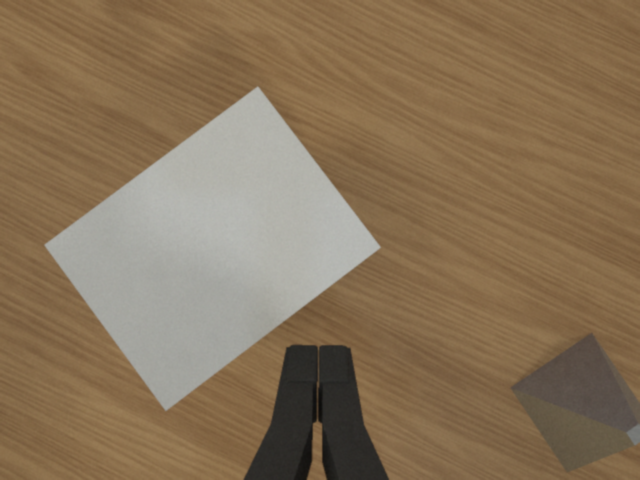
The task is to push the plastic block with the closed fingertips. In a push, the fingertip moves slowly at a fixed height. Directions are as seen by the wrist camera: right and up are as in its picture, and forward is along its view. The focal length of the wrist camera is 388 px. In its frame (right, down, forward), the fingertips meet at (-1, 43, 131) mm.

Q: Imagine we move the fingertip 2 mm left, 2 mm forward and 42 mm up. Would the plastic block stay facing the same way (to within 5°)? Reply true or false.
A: false
